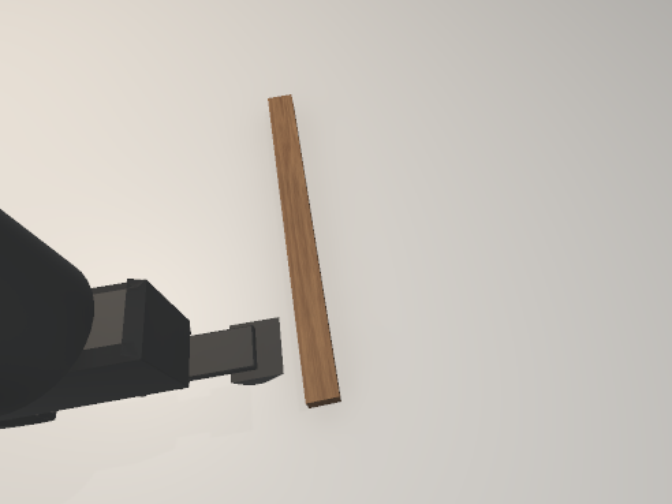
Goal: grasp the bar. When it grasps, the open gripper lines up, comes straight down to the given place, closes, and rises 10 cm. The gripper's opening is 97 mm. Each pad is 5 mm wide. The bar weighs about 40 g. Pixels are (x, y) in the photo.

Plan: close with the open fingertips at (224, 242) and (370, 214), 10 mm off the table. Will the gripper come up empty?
No.
